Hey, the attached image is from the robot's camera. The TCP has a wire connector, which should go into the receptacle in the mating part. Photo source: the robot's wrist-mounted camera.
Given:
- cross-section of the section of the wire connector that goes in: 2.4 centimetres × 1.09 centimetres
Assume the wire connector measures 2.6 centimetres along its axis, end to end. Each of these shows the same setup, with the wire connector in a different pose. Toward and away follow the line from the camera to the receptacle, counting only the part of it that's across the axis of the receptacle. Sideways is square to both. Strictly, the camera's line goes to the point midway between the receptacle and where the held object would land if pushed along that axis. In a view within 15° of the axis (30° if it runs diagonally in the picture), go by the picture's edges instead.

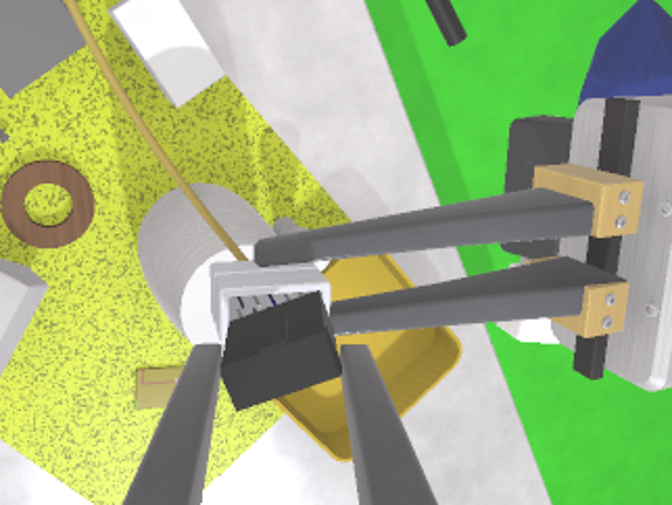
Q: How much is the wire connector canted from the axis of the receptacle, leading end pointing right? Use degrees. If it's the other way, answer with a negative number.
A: 10.6

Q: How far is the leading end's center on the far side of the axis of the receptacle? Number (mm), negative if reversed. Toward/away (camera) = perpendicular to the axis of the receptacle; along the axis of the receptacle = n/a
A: 0.0

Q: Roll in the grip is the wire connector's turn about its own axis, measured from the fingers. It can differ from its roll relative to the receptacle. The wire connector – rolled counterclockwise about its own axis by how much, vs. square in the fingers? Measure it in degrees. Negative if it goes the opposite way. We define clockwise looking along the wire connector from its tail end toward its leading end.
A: 20.8

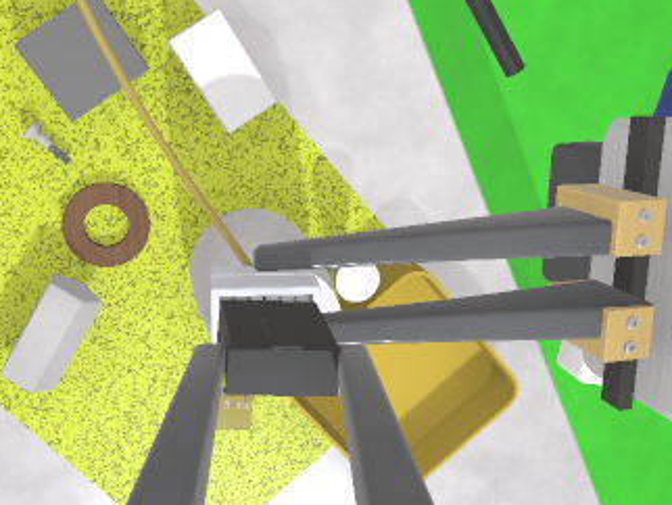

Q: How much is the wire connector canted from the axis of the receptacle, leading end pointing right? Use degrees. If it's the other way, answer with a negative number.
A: -4.4

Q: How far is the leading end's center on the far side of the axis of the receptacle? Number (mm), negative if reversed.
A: -2.5

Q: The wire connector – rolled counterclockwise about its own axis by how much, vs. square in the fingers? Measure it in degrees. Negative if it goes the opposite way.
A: -6.5

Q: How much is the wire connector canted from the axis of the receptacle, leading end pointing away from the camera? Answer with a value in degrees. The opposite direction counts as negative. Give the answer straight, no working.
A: -8.3

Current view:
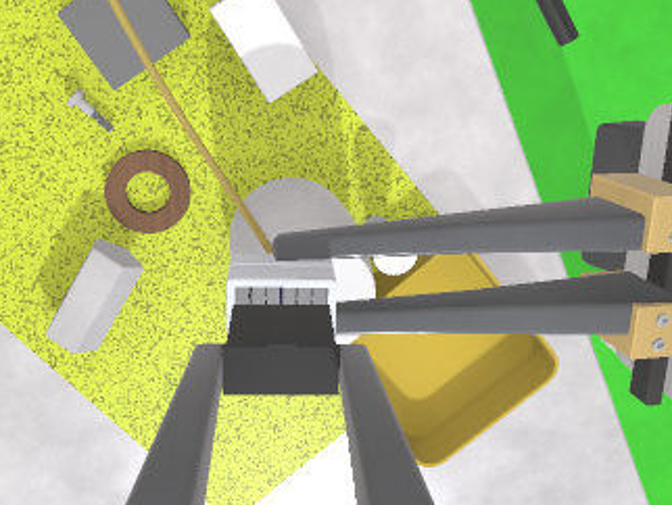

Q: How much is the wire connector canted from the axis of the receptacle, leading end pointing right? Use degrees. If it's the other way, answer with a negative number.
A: 0.0

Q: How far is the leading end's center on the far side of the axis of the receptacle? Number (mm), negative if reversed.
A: 0.0

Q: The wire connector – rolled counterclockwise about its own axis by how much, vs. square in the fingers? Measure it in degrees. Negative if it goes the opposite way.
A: 0.0

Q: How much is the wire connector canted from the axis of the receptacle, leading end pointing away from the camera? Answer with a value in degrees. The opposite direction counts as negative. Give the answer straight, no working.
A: 0.0

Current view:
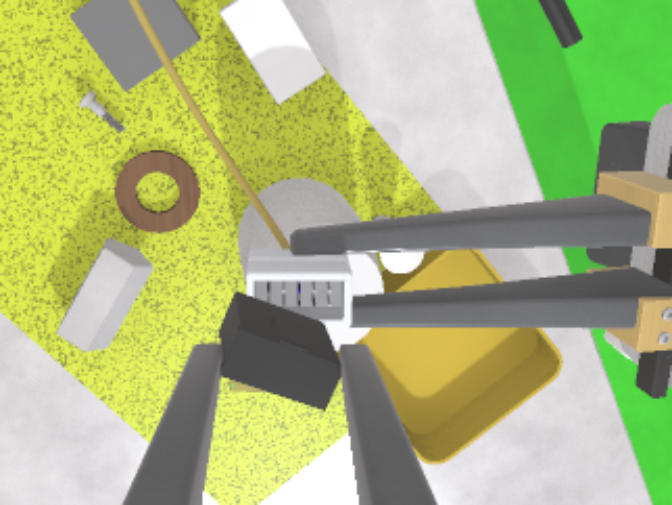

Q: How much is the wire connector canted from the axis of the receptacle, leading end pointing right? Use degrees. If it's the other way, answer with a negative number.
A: -6.0

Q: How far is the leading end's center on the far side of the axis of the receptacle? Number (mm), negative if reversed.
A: -0.1

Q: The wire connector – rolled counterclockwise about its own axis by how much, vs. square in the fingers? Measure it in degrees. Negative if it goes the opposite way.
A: -22.7

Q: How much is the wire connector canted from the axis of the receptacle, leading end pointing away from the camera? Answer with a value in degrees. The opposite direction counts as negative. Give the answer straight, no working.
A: 0.6
